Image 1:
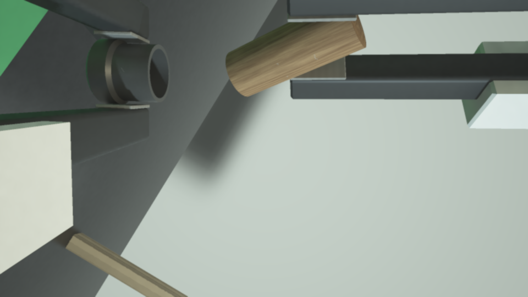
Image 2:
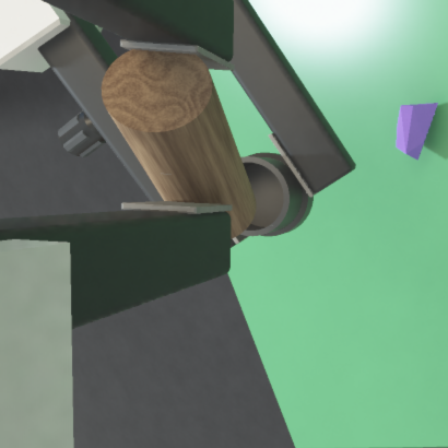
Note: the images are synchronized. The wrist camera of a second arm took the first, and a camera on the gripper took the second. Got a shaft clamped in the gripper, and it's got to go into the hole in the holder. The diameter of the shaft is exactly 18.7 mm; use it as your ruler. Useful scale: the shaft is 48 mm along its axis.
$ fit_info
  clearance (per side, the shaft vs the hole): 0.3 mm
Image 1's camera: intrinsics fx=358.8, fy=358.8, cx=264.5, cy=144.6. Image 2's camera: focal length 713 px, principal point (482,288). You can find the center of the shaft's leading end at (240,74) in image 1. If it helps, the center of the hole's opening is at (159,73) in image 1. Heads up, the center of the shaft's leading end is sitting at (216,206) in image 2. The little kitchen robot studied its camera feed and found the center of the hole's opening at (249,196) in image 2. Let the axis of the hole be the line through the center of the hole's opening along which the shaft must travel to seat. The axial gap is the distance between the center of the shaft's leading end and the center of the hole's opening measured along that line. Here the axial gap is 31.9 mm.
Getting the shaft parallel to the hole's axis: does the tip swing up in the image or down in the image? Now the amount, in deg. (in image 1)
23 deg up
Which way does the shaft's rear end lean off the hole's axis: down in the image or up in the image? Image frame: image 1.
up
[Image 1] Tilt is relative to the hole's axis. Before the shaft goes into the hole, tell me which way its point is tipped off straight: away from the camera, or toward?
Away
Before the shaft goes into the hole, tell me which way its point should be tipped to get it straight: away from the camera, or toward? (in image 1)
Toward
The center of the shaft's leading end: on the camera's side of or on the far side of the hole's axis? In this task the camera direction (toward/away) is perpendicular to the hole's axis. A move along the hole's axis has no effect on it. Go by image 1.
far side
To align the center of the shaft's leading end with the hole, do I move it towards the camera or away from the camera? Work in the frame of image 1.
towards
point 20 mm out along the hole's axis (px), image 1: (209,75)
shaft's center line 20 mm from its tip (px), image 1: (283,54)
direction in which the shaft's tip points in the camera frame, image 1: [-0.84, 0.28, 0.47]
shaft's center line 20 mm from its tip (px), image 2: (195,165)
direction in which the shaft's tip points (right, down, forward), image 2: [-0.13, 0.34, 0.93]
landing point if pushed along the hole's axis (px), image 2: (257,201)
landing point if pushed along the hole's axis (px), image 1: (162,71)
